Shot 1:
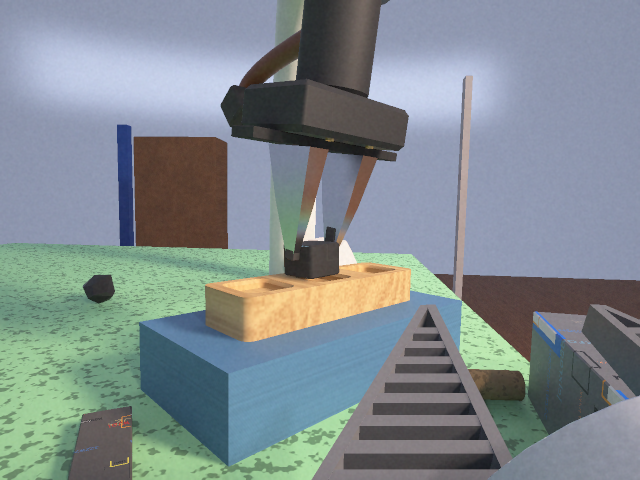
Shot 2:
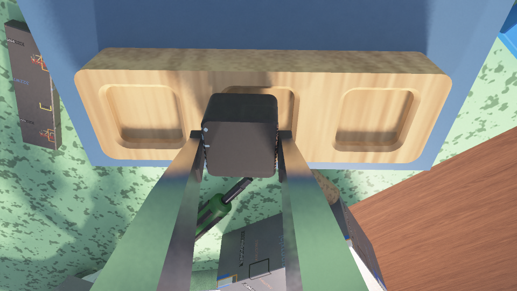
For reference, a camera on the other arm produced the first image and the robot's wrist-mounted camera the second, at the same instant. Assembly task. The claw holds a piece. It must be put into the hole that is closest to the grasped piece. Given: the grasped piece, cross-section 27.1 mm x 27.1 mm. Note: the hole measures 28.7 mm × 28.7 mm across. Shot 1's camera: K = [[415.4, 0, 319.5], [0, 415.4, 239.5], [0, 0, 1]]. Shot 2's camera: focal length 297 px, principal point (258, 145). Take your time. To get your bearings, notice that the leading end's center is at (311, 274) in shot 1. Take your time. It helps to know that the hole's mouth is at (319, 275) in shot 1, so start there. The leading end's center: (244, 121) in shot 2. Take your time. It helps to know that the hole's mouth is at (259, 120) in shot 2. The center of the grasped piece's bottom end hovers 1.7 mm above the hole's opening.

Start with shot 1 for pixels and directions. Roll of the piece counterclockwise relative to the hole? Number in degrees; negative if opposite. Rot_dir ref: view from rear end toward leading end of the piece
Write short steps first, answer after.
Across its leading end, its midline runs from (296, 277) to (325, 271)
Matched to the hole, that would run from (296, 277) to (325, 271)
So it's rolled about 0°
Final answer: 0

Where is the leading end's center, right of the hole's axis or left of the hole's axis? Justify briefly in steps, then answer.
Leading end at (311, 274), hole at (319, 275)
Gap along the axis ≈ 1.7 mm
Pushed straight in, it lands at (311, 276)
Its miss has a component of 7.8 px left
Scale that way ≈ 1.54 px/mm
Offset = 7.8 / 1.54 = 5.1 mm
Final answer: left

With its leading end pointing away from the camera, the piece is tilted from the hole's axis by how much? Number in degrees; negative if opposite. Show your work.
If it were straight, the piece would be seen about 80° from end-on
It's seen about 80° from end-on
Its rear end leans 80 - 80 = 0°
Final answer: 0

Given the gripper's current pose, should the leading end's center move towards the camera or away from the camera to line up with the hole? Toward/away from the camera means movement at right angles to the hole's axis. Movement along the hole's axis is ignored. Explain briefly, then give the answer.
Shot 1: leading end at (311, 274), hole at (319, 275)
Shot 2: leading end at (244, 121), hole at (259, 120)
Let g be the gap along the axis, d the offset away from shot 1's camera, and s the offset to the right in shot 1
s ≈ -5.1 mm
In shot 1 it looks 0.9 mm out along the axis: 0.98 g + 0.18 d = 0.9
In shot 2 it looks 0.4 mm out along the axis: 0.55 g - 0.6 d + 0.57 s = 0.4
Solving: g = 1.7 mm, d = -4.0 mm
Final answer: away

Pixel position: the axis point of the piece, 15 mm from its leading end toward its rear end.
(311, 251)

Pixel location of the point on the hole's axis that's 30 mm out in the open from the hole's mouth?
(320, 230)

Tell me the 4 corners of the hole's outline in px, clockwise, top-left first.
(288, 275), (320, 270), (350, 276), (318, 281)

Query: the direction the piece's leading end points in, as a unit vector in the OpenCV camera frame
[0.02, 1.00, 0.09]

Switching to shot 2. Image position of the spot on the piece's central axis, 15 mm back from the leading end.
(241, 142)

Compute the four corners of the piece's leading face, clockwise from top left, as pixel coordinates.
(211, 93), (275, 95), (273, 146), (216, 145)

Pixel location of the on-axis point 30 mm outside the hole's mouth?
(258, 169)

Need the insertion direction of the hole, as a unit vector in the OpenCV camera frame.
[0.01, -0.62, 0.78]

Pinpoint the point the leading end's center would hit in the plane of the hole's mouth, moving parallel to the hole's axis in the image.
(244, 119)
